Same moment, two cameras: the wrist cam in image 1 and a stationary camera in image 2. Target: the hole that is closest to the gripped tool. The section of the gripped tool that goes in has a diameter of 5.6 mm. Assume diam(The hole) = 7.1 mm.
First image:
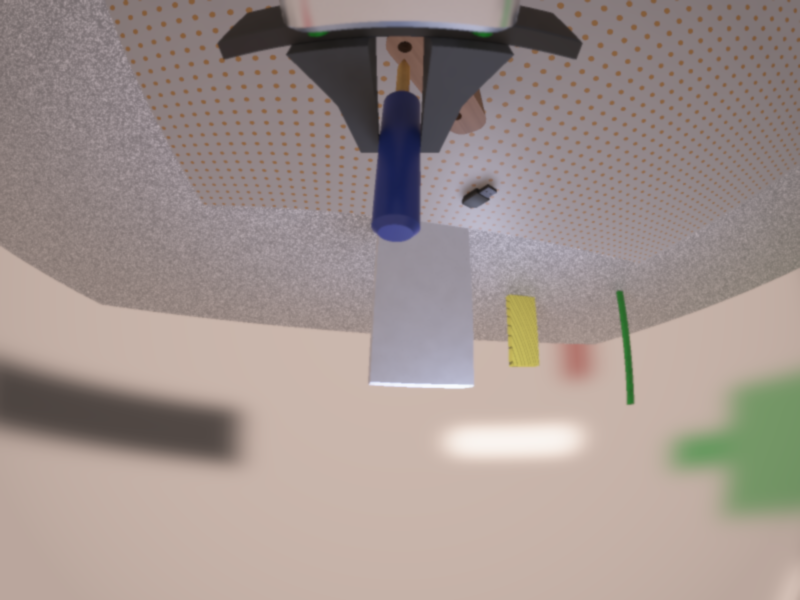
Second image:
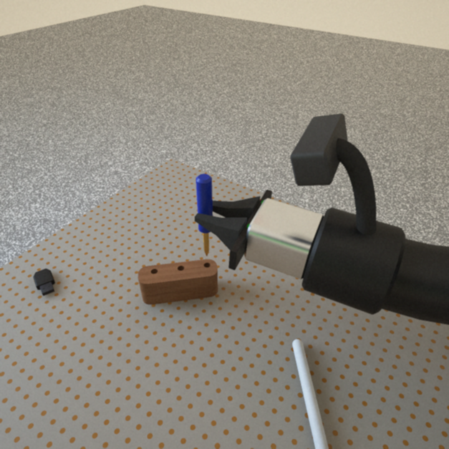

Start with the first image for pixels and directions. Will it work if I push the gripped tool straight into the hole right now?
Yes. It's lined up and straight, so push it straight in.

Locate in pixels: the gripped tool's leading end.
(404, 59)

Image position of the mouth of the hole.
(404, 47)

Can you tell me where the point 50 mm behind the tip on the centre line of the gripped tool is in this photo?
(400, 126)

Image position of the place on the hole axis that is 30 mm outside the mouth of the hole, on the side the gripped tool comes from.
(403, 77)

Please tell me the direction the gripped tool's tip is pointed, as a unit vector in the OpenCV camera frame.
[0.03, -0.95, 0.30]

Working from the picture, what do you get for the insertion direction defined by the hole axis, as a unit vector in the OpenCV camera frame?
[0.03, -0.95, 0.31]

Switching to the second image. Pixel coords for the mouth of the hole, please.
(207, 265)

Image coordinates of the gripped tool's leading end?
(206, 256)

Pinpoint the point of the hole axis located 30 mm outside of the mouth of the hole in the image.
(206, 243)

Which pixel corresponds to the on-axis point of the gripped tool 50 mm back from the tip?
(205, 217)

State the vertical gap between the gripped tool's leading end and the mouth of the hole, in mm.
13 mm

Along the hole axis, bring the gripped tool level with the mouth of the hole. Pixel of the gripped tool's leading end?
(207, 265)

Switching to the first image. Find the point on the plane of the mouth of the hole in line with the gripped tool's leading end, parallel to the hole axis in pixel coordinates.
(404, 47)
